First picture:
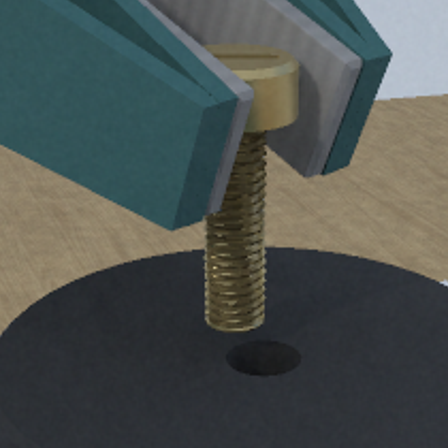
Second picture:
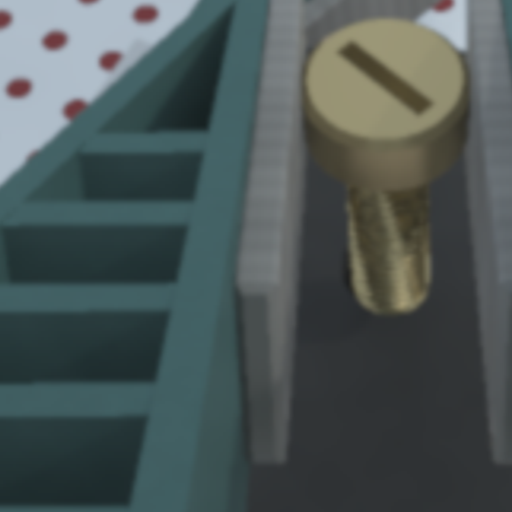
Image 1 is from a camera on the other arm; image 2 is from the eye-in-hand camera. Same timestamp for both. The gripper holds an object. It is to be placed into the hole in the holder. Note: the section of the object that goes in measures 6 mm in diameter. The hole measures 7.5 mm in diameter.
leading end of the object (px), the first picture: [235, 321]
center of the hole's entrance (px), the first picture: [263, 357]
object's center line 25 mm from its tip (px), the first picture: [234, 56]
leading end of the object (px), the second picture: [391, 284]
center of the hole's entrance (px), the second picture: [386, 266]
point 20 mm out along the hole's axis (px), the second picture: [386, 108]
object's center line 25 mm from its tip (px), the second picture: [384, 77]
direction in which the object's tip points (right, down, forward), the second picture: [0.04, 0.59, 0.81]
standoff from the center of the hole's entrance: 0.3 cm
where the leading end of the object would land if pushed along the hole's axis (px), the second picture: [391, 304]
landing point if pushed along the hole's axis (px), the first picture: [235, 347]
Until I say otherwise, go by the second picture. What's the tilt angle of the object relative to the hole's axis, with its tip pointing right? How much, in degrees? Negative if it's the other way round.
1
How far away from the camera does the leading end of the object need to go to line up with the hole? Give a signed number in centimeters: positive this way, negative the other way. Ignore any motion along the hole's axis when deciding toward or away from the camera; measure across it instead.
0.4
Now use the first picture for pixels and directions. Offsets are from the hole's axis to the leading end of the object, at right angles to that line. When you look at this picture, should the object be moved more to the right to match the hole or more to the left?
right
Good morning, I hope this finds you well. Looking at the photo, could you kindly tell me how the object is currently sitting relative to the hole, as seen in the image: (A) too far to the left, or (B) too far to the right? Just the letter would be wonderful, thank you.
A
